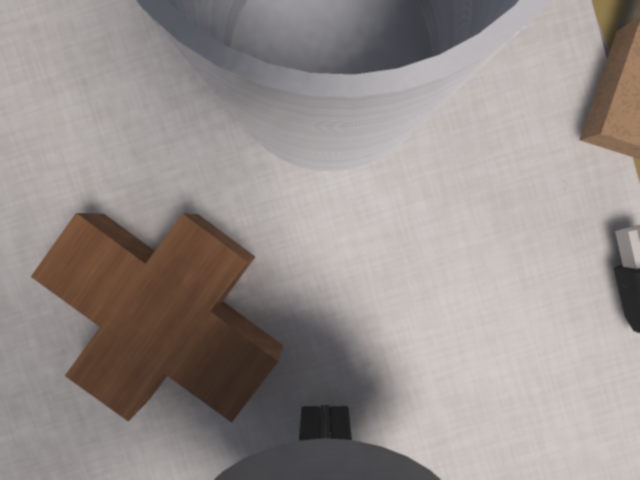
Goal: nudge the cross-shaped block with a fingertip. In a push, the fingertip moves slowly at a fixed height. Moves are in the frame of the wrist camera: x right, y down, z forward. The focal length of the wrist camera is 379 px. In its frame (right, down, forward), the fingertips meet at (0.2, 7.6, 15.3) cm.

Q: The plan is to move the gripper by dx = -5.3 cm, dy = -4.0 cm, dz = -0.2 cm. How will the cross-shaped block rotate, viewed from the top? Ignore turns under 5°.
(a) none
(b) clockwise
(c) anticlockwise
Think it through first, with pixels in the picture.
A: The push goes from (325, 428) to (191, 331).
In the picture, it goes mostly left.
The center of mass is at (165, 313).
The push's line passes through the center of mass.
Pushing left, through the center of mass, slides it with almost no turn.
Answer: a

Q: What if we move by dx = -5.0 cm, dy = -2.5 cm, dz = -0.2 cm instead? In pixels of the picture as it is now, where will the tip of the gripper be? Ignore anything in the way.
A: (199, 368)

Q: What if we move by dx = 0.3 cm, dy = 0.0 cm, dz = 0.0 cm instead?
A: (332, 428)
